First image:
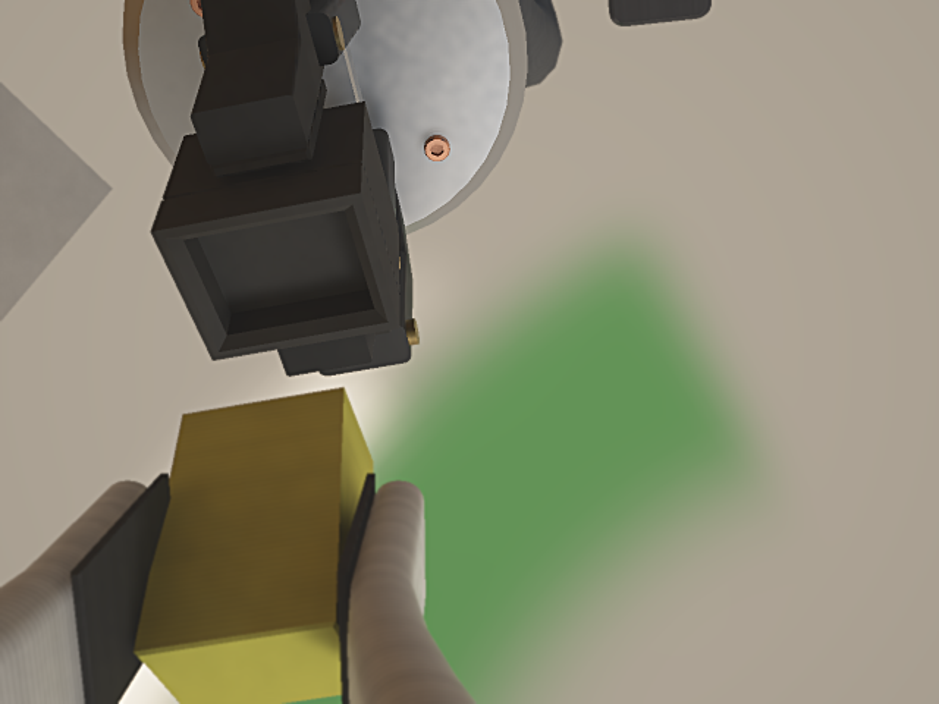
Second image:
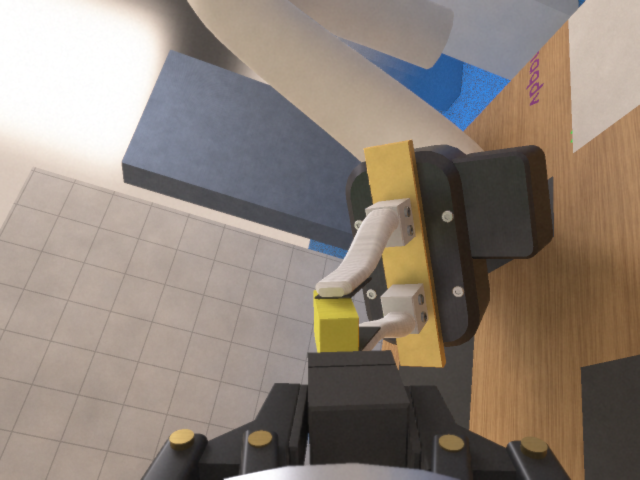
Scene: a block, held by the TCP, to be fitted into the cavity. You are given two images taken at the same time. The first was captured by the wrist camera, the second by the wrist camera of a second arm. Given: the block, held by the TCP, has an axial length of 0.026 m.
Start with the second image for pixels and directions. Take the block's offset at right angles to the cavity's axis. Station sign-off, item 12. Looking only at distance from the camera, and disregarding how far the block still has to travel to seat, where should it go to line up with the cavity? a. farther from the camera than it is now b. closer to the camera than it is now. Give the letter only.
a

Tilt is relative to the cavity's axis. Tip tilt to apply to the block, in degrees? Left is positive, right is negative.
+3°
